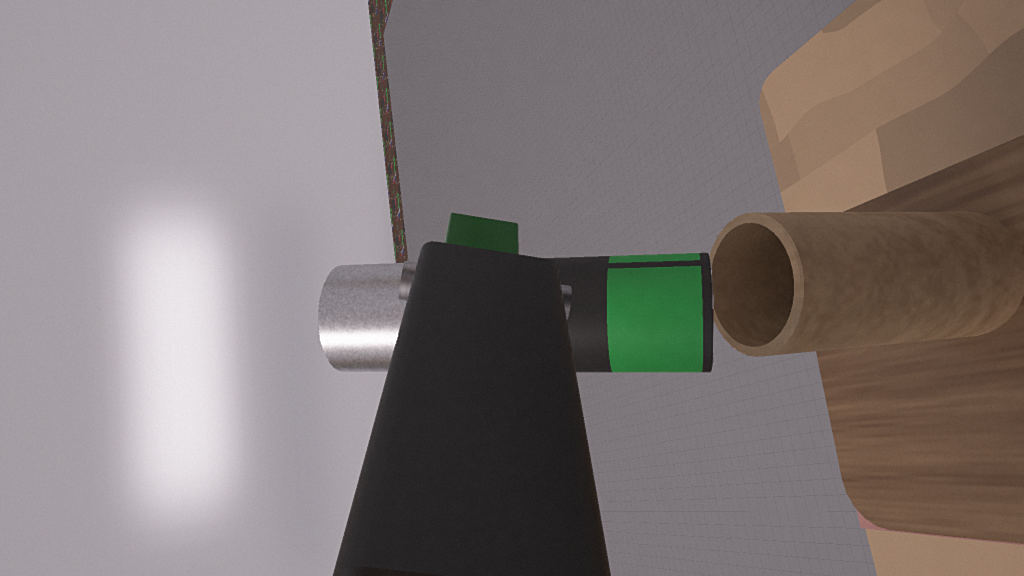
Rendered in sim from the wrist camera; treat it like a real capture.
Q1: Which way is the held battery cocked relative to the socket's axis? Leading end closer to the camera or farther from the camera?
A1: Closer
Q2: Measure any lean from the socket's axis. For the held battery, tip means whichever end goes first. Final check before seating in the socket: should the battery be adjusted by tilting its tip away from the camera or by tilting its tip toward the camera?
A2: It should be adjusted by tilting its tip 34° away from the camera.
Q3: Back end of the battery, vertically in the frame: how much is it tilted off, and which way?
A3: 2°, up
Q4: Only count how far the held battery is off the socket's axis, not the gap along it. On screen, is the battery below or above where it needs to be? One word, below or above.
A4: below
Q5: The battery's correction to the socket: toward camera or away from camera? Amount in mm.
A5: Away from camera, 4.3 mm.
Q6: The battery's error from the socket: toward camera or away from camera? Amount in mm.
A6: Toward camera, 4.3 mm.
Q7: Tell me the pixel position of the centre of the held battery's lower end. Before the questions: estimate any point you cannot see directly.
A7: [710, 312]
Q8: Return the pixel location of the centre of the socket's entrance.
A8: [748, 285]
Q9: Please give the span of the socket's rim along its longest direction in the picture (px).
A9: 124
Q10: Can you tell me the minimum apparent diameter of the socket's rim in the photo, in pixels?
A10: 83
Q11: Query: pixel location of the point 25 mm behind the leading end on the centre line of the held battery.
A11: [569, 314]
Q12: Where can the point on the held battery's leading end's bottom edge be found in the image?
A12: [712, 372]
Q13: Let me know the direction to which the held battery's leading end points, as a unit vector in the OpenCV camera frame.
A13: [0.98, -0.02, -0.22]
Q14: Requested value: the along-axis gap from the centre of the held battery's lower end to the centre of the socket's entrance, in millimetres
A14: 12.1
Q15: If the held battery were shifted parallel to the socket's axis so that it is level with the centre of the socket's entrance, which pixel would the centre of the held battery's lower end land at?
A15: [766, 308]
